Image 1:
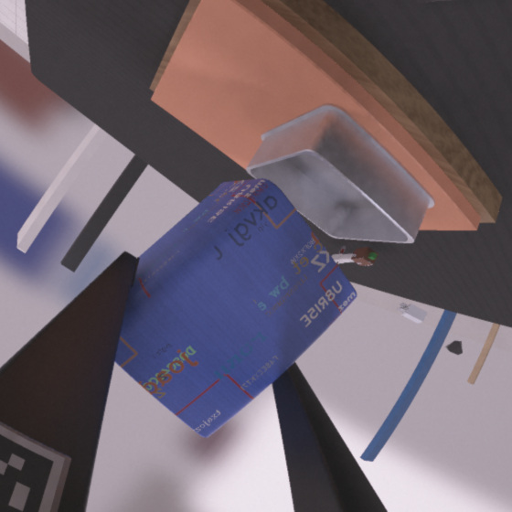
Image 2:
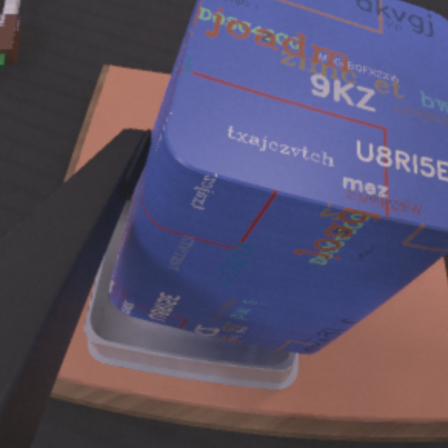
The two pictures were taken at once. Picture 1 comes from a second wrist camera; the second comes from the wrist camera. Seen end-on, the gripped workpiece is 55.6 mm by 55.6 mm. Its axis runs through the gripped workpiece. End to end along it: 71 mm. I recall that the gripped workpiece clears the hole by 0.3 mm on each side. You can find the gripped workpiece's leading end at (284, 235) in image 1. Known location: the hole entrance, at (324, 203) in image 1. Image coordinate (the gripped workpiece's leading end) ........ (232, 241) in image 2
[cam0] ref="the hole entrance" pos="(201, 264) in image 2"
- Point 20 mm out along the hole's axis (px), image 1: (301, 246)
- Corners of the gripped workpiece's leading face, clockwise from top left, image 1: (219, 182), (271, 176), (363, 300), (292, 271)
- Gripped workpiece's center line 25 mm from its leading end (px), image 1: (237, 280)
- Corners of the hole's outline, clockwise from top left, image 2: (127, 169), (305, 194), (291, 368), (85, 336)
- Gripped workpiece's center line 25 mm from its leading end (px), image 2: (261, 197)
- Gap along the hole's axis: 20 mm
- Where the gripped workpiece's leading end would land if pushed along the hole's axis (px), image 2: (231, 269)
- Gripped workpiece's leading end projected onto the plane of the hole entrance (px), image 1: (309, 191)
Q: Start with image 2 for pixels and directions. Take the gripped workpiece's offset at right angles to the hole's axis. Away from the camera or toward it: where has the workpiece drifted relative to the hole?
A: Toward it
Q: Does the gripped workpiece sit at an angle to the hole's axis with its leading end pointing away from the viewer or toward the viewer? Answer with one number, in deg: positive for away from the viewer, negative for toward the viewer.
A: -1
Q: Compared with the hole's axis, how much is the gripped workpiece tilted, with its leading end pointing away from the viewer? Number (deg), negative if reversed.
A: -1
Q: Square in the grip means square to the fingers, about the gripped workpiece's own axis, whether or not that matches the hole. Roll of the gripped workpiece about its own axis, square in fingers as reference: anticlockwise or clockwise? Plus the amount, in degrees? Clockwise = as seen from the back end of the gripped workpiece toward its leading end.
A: 0°
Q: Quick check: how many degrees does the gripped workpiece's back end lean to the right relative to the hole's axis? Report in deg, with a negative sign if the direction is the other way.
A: 15
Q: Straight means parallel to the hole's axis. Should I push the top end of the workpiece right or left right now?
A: Left
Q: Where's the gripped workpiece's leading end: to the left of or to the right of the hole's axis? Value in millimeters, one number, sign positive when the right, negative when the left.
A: 9
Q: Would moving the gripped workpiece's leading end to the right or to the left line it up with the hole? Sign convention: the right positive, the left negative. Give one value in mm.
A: -9
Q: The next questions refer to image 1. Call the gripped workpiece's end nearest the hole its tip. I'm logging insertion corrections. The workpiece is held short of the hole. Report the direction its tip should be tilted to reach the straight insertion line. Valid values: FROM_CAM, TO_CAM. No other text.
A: TO_CAM
